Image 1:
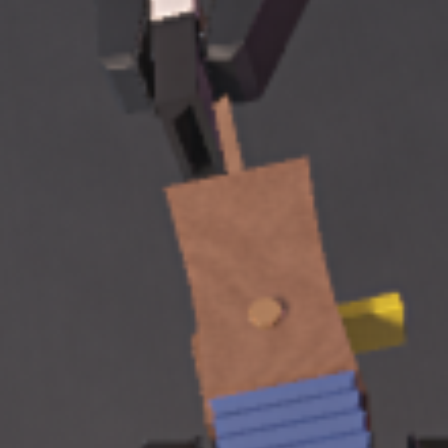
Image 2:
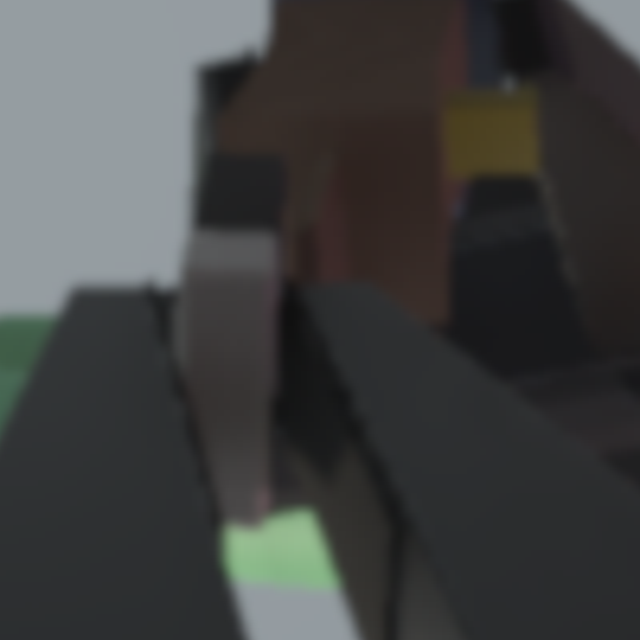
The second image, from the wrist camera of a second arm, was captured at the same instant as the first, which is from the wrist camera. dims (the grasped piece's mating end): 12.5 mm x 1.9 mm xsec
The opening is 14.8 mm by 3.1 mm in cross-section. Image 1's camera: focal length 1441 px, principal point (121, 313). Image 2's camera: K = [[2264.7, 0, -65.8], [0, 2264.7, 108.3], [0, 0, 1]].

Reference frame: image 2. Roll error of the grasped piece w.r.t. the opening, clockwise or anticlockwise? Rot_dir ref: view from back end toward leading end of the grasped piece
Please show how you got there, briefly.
Across its leading end, its midline runs from (297, 299) to (322, 299)
Matched to the opening, that would run from (297, 297) to (322, 300)
So it's rolled about 6° clockwise
Answer: Clockwise

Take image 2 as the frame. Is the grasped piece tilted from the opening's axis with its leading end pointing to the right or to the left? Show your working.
Leading end at (309, 299)
50 mm back along its center line: (373, 80)
If it were straight, that would be at (323, 103)
The difference has a component of 46.4 px to the right
At about 10.98 px/mm, that's 46.4 / 10.98 = 4.2 mm
Its back end leans asin(4.2 / 50) = 5° that way, so its leading end points to the left
Answer: Left

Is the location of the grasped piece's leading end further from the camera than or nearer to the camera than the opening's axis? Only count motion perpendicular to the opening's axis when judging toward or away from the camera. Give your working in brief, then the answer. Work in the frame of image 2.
Image 2: leading end at (309, 299), opening at (242, 268)
Image 1: leading end at (226, 129), opening at (194, 146)
Let g be the gap along the axis, d the offset away from image 2's camera, and s the offset to the right in image 2
s ≈ 4.9 mm
In image 2 it looks -1.4 mm out along the axis: 0.35 g - 0.93 d + 0.04 s = -1.4
In image 1 it looks -1.9 mm out along the axis: 0.71 g - 0.68 d - 0.2 s = -1.9
Solving: g = 0.5 mm, d = 1.9 mm
Answer: Further

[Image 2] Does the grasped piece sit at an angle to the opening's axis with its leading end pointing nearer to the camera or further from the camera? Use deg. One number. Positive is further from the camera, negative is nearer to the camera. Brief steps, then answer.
Leading end at (309, 299)
50 mm back along its center line: (373, 80)
If it were straight, that would be at (323, 103)
The difference has a component of 29.4 px nearer to the camera
At about 10.39 px/mm, that's 29.4 / 10.39 = 2.8 mm
Its back end leans asin(2.8 / 50) = 3° that way, so its leading end points further from the camera
Answer: 3
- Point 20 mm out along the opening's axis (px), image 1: (200, 262)
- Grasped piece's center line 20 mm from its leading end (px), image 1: (251, 247)
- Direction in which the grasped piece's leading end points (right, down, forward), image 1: [-0.11, -0.79, 0.60]
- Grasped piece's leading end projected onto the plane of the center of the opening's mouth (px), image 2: (309, 301)
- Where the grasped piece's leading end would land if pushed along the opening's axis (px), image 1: (225, 126)
